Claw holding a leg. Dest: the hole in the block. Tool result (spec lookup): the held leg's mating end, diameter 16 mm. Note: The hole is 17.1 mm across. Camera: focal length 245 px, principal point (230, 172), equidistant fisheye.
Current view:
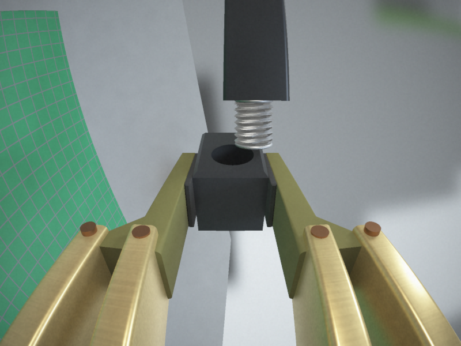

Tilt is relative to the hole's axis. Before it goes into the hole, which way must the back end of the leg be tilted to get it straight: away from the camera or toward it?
The back end must be tilted 13° toward the camera.
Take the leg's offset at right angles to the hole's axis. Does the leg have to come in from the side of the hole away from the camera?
Yes
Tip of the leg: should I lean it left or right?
Left.
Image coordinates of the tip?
(253, 145)
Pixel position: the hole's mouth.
(232, 154)
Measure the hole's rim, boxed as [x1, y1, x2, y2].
[211, 144, 253, 165]
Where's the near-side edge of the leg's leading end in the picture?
(254, 149)
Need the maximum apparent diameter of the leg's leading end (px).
35 px
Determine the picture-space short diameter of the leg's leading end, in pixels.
9 px
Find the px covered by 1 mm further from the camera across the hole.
1.2
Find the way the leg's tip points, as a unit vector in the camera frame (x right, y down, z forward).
[0.02, 0.94, 0.35]
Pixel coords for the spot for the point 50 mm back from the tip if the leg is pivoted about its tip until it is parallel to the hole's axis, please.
(258, 18)
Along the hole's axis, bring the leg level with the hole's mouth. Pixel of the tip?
(253, 149)
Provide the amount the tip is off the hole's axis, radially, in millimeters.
9.5 mm
